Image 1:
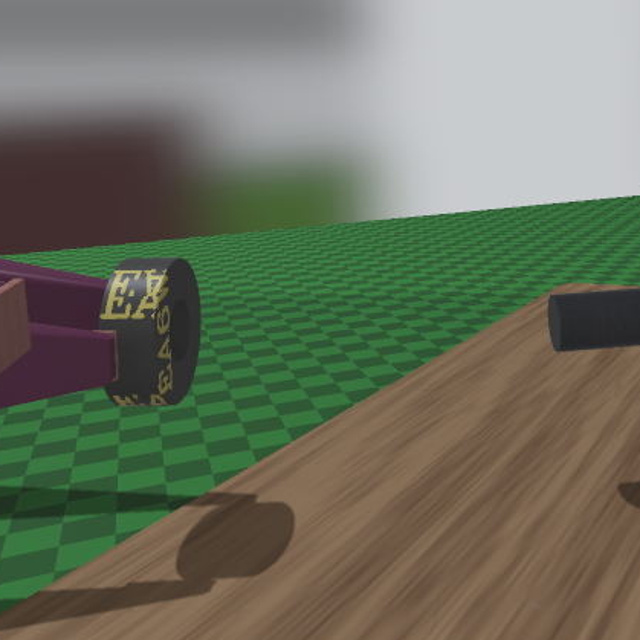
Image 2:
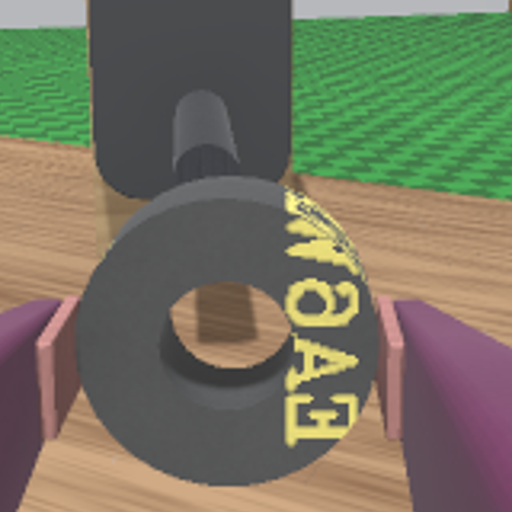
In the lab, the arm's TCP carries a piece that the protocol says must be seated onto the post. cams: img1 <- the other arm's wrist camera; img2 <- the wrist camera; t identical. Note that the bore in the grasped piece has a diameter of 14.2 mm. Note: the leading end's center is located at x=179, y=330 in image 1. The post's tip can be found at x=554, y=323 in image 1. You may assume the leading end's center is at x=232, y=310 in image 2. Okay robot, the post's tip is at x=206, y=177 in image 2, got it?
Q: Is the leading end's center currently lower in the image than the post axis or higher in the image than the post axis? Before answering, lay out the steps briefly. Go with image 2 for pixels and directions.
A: Leading end at x=232, y=310, post at x=206, y=177
Gap along the axis ≈ 83.8 mm
Pushed straight on, it lands at x=212, y=151
Its miss has a component of 25.7 px up in the image
Scale that way ≈ 5.01 px/mm
Offset = 25.7 / 5.01 = 5.1 mm
Final answer: Higher
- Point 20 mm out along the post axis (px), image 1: x=468, y=329
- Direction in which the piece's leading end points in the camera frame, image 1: [1.00, -0.01, 0.01]
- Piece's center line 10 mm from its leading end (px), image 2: x=227, y=342
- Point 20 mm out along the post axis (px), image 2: x=209, y=205
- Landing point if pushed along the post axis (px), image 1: x=554, y=302

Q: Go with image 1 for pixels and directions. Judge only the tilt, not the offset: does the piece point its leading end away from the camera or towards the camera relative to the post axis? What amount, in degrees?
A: Towards, 5 degrees

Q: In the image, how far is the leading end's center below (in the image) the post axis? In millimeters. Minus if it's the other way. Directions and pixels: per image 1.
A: -4.7

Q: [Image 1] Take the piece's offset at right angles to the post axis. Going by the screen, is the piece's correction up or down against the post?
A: The correction is down on the screen.
